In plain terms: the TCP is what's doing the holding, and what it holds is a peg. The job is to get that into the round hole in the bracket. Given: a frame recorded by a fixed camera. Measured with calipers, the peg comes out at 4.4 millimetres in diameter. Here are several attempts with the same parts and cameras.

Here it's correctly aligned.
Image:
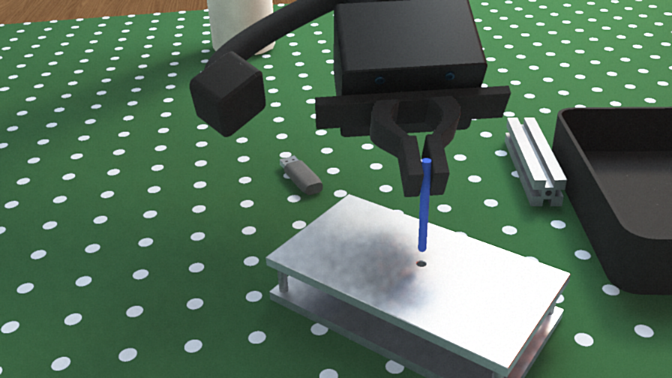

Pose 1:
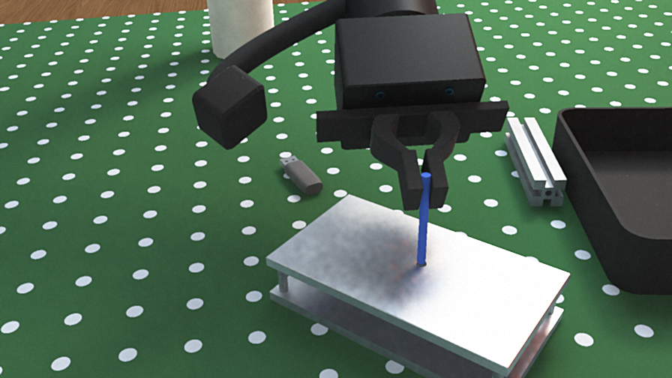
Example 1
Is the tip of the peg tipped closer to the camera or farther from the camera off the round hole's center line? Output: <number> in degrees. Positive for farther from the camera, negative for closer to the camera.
0
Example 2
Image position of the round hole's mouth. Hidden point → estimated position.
(421, 263)
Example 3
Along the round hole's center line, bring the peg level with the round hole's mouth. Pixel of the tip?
(421, 263)

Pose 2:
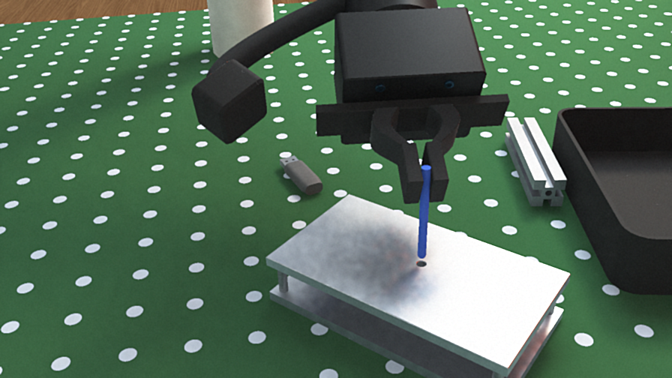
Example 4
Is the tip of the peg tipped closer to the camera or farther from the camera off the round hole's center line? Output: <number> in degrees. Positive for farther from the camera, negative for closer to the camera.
-1
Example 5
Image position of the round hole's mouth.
(421, 263)
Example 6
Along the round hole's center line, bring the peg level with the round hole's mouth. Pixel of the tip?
(421, 263)

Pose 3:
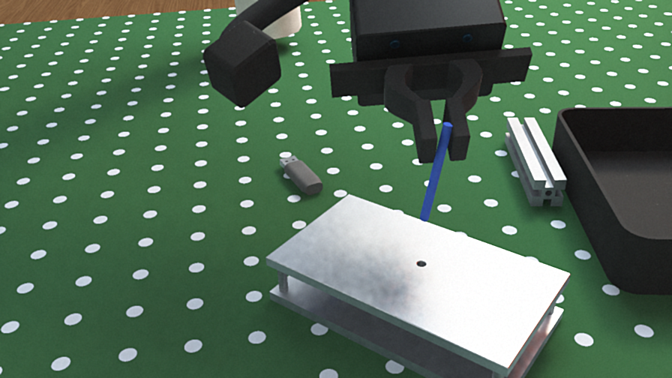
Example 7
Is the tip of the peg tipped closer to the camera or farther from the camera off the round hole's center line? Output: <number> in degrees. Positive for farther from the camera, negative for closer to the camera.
-3
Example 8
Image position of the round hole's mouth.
(421, 263)
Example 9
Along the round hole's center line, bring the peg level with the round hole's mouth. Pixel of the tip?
(421, 263)

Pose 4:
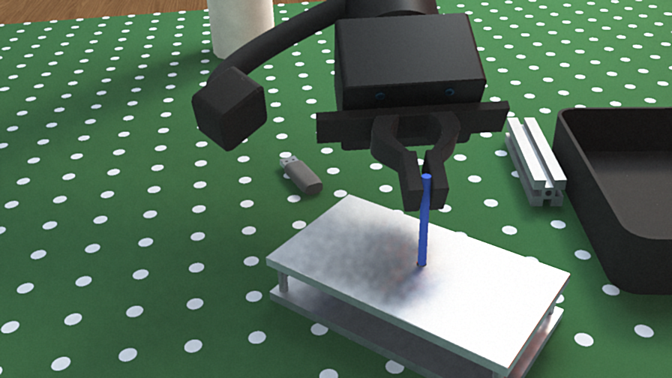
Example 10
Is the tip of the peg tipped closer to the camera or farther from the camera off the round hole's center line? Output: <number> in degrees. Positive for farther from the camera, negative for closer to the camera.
0
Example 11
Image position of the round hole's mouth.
(421, 263)
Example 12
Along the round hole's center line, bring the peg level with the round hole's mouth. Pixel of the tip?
(421, 265)

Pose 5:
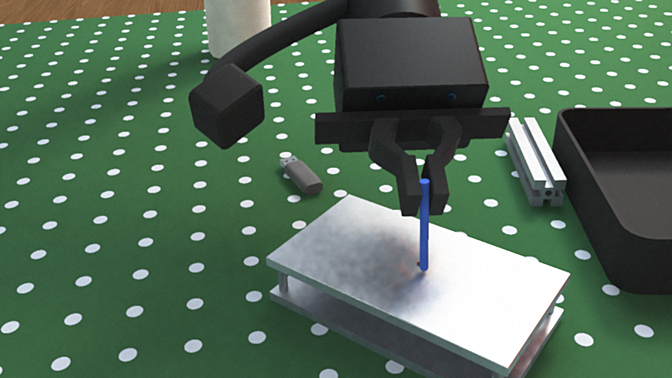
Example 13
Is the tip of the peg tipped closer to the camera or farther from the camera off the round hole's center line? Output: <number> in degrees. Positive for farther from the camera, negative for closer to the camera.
0
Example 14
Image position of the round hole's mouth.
(421, 263)
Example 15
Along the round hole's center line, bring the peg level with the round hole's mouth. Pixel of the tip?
(424, 271)

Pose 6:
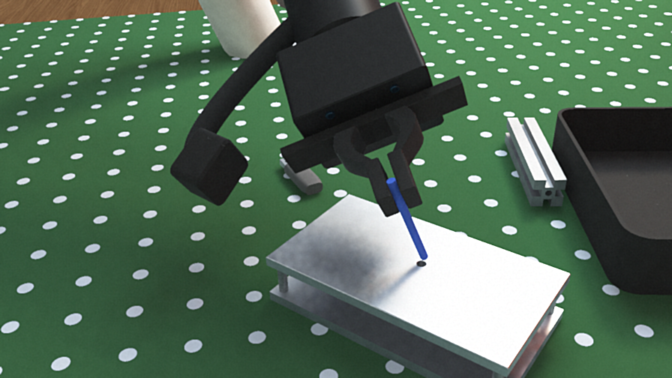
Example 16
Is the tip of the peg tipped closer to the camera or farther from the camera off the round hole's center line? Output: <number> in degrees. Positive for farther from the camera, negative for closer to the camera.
6
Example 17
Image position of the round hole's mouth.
(421, 263)
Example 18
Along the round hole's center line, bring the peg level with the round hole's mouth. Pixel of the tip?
(425, 260)

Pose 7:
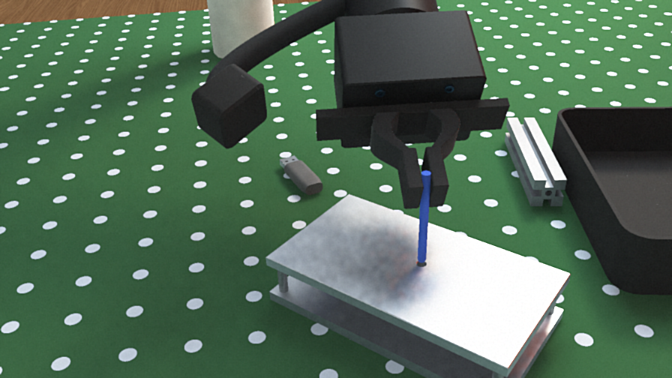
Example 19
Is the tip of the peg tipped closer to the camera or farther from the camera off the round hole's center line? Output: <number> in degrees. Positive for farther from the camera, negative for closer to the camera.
0
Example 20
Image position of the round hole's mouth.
(421, 263)
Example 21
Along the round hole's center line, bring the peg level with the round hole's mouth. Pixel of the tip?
(421, 263)
